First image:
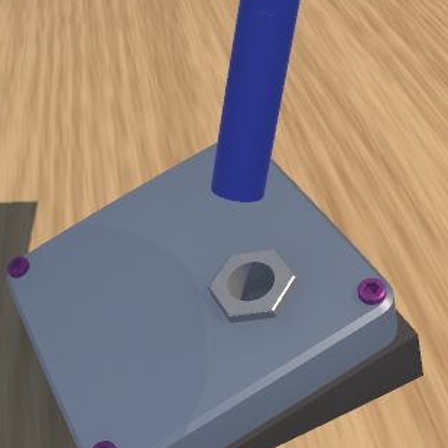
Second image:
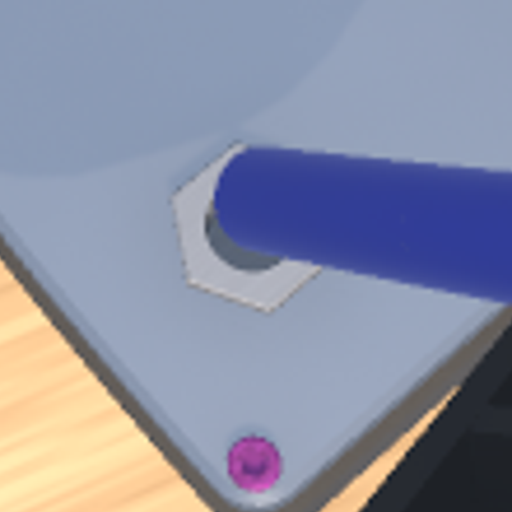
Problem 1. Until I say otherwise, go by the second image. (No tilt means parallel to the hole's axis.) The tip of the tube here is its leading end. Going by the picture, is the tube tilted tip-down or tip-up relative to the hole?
tip-up

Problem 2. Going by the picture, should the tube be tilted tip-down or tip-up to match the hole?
tip-down

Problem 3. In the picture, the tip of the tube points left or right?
left

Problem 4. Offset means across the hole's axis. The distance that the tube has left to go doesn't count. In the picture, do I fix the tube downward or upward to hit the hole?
Fix it upward in the picture.

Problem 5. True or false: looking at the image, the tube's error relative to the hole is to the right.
True

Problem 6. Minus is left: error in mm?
1.7 mm
